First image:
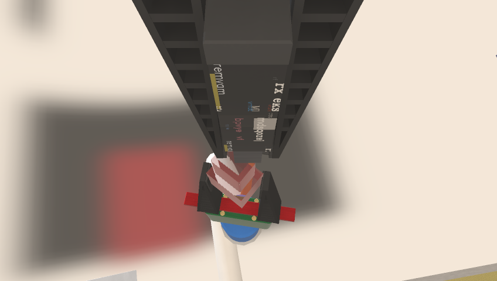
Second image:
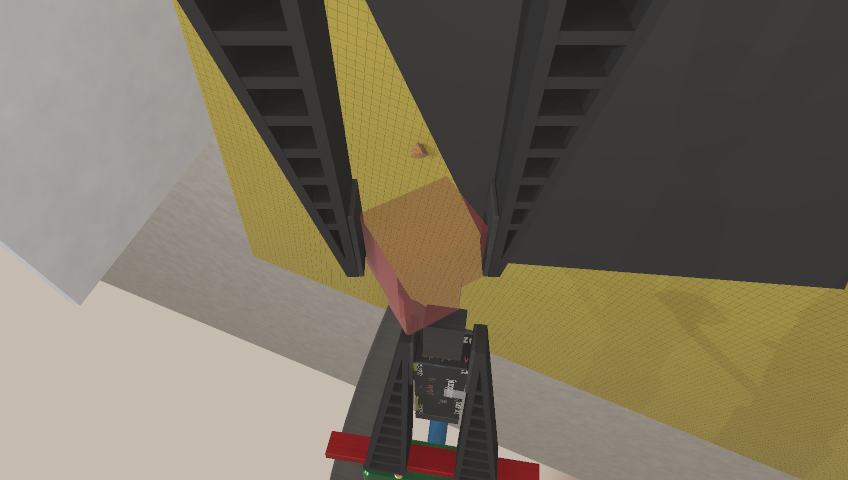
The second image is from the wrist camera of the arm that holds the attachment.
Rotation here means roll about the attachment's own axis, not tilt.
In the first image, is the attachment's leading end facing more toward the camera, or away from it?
Toward
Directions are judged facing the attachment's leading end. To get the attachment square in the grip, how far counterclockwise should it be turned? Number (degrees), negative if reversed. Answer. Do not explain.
+30
